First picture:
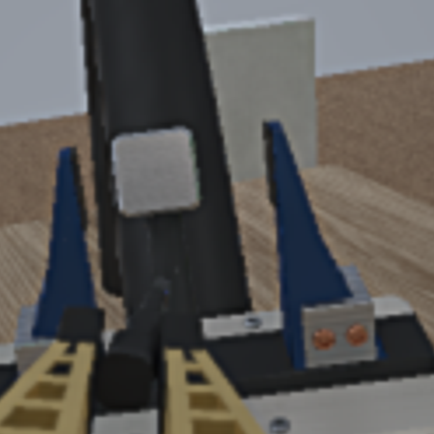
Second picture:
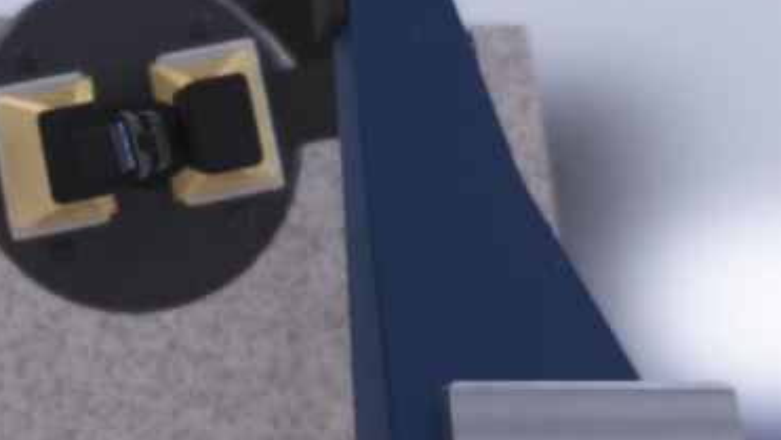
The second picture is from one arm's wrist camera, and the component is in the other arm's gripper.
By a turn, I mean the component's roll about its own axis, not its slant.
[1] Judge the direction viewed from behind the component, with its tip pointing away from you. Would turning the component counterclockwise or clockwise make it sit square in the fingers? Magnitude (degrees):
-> Counterclockwise, 4°
